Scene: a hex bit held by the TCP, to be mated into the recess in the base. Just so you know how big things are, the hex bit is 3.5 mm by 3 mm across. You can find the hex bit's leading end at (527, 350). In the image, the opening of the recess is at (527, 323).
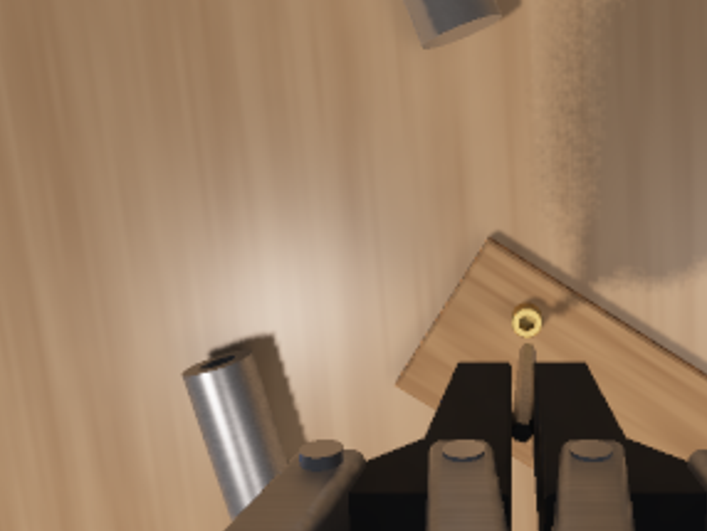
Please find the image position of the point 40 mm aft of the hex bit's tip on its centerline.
(522, 421)

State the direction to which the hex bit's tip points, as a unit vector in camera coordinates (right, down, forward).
[0.04, -0.14, 0.99]

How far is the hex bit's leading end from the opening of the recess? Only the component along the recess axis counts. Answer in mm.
11.8 mm

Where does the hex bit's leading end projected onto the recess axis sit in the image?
(528, 338)

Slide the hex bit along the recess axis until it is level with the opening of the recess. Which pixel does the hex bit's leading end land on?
(526, 334)

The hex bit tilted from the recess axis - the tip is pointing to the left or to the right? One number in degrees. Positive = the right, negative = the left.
+2.4

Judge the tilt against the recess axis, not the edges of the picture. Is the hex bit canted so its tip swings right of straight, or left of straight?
Right

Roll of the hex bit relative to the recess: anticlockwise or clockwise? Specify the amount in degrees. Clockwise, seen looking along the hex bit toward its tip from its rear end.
Hard to tell from this view: somewhere between 10.0° clockwise and 29.0° anticlockwise. A closer look or another angle would help.

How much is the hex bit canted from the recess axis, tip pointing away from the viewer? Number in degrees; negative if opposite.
+1.7

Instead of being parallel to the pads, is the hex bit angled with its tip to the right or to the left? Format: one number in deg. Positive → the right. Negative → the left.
+2.5

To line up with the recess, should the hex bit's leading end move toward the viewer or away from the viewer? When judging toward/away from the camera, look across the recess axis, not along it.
toward

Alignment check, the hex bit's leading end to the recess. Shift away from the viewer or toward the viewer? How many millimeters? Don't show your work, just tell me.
toward, 2.6 mm
